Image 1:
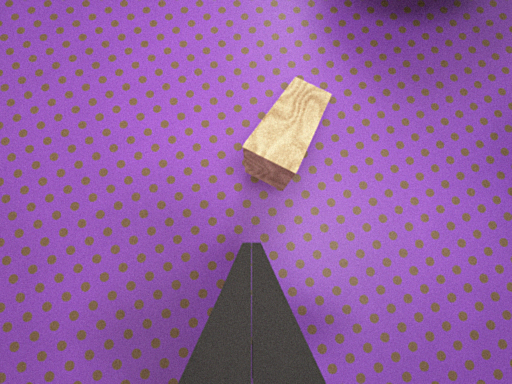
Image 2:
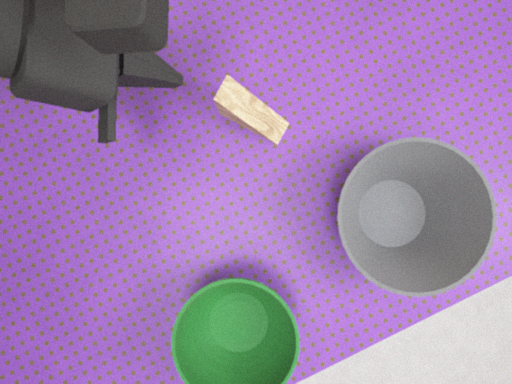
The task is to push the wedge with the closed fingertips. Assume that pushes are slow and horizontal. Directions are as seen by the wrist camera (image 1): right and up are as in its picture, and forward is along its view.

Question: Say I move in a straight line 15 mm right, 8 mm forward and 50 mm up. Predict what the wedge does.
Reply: It slides along with almost no turn.

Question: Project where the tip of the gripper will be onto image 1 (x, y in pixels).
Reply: (284, 139)

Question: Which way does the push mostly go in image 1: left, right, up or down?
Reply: up
